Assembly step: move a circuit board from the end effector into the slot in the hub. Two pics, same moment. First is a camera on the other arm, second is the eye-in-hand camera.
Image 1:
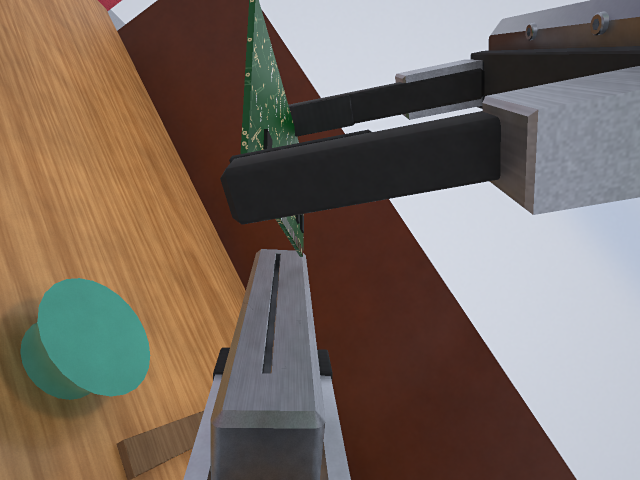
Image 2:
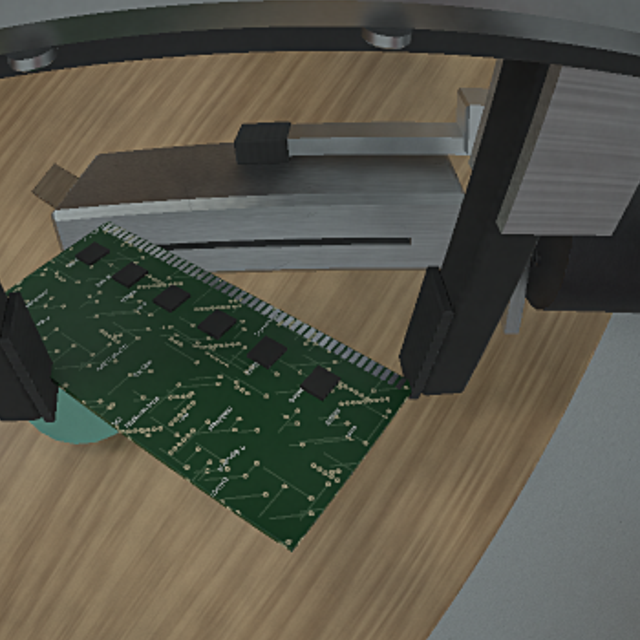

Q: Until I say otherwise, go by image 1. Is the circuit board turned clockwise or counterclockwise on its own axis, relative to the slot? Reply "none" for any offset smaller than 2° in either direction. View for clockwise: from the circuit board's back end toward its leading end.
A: Clockwise

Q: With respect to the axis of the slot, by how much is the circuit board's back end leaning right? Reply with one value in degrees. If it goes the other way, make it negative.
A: -1

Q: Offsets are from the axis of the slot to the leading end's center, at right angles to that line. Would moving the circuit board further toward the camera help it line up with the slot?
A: No

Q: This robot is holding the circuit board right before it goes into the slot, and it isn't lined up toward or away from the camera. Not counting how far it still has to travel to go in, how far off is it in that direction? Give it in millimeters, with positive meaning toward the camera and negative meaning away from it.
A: +4 mm

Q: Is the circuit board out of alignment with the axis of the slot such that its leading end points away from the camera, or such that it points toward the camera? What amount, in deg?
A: Toward, 31°

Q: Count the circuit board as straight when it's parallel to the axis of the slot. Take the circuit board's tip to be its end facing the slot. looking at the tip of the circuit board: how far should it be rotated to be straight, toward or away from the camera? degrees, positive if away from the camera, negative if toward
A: +31°

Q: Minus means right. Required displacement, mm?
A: 2 mm

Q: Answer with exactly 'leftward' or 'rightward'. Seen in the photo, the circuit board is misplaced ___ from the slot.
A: rightward

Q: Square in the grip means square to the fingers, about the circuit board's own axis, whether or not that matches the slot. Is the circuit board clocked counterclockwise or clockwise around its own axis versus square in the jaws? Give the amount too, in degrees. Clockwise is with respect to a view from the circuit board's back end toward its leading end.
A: Clockwise, 4°
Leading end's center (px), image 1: (282, 227)
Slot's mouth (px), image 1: (274, 293)
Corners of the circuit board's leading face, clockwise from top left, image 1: (242, 169), (249, 169), (302, 255), (298, 255)
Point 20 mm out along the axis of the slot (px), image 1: (276, 241)
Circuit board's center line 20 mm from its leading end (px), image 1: (283, 172)
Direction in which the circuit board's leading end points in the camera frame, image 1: [0.00, 0.97, -0.26]
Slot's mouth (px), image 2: (240, 244)
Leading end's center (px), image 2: (243, 292)
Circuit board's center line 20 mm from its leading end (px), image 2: (190, 338)
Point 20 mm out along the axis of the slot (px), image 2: (231, 284)
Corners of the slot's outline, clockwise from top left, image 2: (88, 249), (403, 238), (403, 244), (89, 255)
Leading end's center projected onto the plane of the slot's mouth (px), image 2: (254, 238)
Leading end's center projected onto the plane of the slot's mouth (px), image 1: (278, 298)

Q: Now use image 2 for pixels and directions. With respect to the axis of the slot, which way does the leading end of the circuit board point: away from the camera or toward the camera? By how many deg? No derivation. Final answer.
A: Toward, 11°

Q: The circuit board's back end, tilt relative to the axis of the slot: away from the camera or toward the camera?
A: Away
